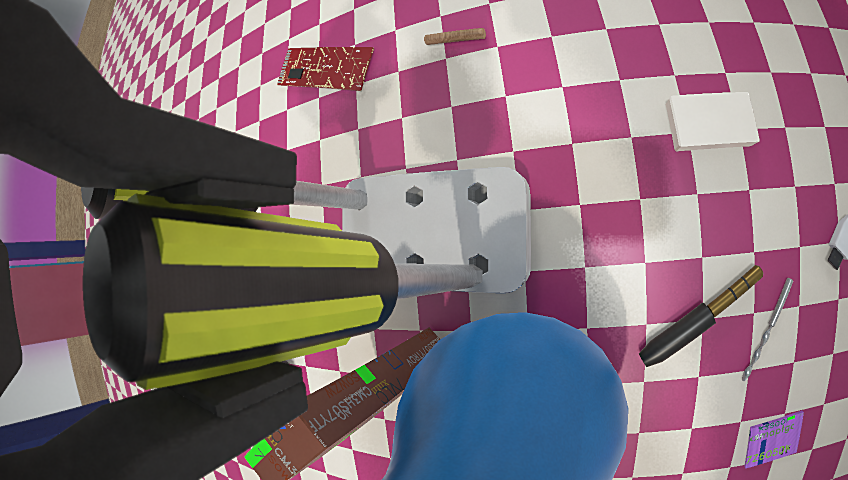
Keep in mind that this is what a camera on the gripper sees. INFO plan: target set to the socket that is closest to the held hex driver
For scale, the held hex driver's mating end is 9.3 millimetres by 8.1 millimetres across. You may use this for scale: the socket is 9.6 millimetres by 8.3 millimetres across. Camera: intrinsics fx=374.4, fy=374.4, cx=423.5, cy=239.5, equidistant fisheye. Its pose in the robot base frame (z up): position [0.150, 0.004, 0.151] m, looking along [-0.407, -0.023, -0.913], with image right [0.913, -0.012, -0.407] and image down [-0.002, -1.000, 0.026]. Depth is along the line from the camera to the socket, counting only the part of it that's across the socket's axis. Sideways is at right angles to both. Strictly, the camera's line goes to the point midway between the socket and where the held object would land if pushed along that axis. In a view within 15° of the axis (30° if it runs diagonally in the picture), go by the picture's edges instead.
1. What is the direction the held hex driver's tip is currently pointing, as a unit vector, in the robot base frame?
[0.03, -0.09, -1.00]
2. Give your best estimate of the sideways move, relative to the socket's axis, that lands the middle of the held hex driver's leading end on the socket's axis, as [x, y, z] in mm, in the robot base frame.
[1.3, 4.1, 0.0]
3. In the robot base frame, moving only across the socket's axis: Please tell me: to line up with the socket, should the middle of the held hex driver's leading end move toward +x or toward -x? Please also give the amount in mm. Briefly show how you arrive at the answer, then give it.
Move toward the bottom of the picture ≈ -3.4 mm, along [0.36, -0.93, 0.00]
Move away from the viewer ≈ -2.7 mm, along [-0.93, -0.36, 0.00]
x: -3.4 × 0.36 + -2.7 × -0.93 = 1.3 mm
=> 1.3 mm +x
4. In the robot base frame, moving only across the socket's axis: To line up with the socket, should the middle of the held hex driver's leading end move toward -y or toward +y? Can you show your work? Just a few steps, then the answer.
Move toward the bottom of the picture ≈ -3.4 mm, along [0.36, -0.93, 0.00]
Move away from the viewer ≈ -2.7 mm, along [-0.93, -0.36, 0.00]
y: -3.4 × -0.93 + -2.7 × -0.36 = 4.1 mm
=> +y
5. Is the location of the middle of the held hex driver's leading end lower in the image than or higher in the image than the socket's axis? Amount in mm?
3.4 mm lower
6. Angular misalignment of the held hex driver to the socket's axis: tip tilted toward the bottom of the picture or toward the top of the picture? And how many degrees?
5° down
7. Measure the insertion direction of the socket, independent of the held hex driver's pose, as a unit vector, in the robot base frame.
[0.00, 0.00, -1.00]
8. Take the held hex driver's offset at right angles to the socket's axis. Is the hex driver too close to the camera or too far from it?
Too far
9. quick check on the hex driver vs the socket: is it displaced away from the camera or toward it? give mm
away from the camera, 2.7 mm
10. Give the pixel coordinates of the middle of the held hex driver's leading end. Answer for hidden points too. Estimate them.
(473, 275)
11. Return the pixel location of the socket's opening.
(478, 265)
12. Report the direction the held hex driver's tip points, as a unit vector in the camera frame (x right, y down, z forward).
[0.43, 0.06, 0.90]
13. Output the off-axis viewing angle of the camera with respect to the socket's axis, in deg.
17
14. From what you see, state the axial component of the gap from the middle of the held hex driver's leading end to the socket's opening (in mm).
2.3
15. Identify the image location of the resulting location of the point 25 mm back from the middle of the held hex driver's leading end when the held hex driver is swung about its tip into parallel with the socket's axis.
(453, 284)
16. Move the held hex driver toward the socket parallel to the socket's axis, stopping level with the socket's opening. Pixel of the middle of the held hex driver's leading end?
(475, 275)
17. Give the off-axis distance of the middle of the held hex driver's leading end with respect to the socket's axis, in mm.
4.3
